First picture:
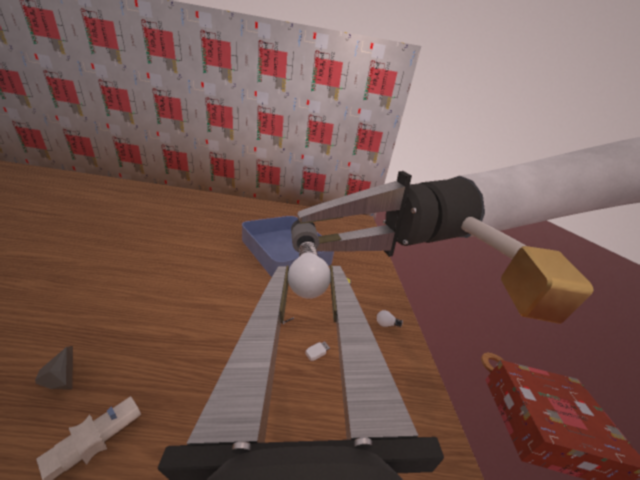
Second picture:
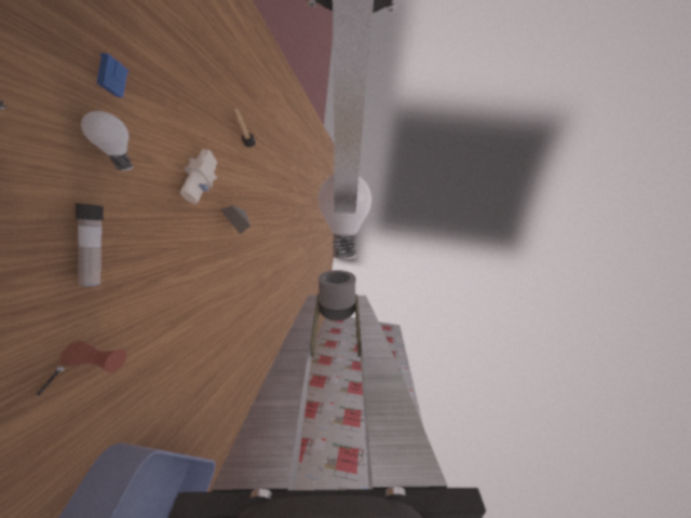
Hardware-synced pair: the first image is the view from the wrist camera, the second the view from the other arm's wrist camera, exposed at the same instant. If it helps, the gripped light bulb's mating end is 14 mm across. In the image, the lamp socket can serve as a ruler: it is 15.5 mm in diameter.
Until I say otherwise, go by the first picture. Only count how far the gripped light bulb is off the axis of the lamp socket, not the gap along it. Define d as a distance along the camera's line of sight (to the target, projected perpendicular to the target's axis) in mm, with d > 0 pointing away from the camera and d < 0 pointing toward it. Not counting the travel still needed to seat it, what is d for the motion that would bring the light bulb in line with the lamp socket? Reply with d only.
4

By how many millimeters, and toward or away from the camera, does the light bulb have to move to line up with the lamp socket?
4 mm away from the camera.

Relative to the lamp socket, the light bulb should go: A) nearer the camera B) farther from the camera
B

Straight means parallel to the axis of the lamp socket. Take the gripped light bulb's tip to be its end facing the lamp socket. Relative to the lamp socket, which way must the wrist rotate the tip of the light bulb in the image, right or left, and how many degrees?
Left, 4 degrees

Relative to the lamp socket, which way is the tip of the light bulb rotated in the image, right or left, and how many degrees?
Right, 4 degrees
